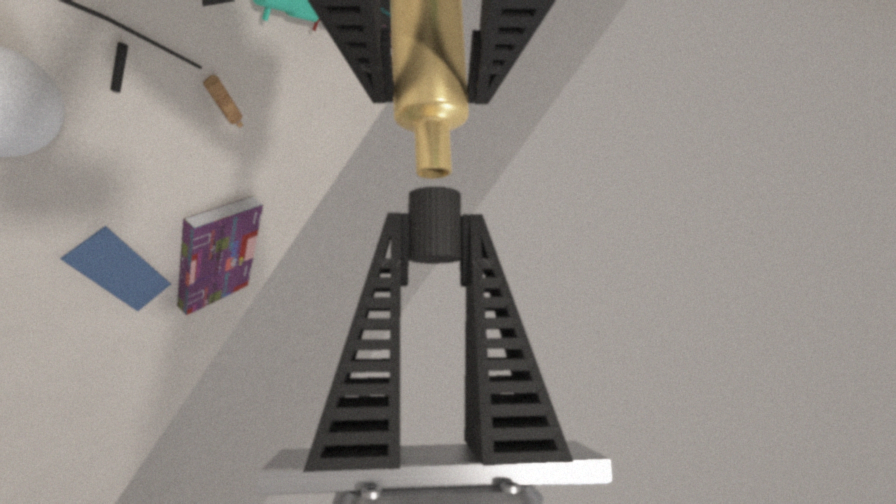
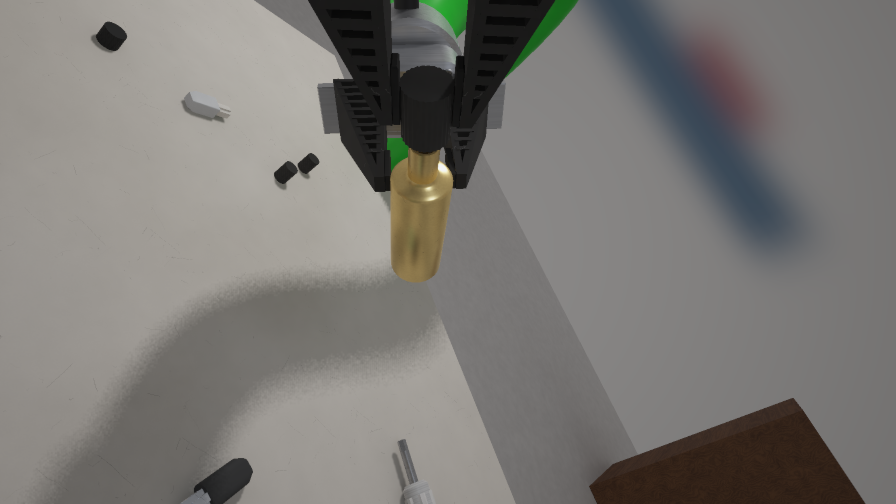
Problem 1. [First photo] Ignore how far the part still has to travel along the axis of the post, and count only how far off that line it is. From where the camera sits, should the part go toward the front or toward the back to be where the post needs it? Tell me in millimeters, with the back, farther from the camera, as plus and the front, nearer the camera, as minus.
-1.6 mm
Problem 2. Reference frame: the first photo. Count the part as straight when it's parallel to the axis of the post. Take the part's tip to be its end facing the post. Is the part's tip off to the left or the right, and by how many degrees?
The right, 2°
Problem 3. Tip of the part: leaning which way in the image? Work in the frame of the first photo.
Right
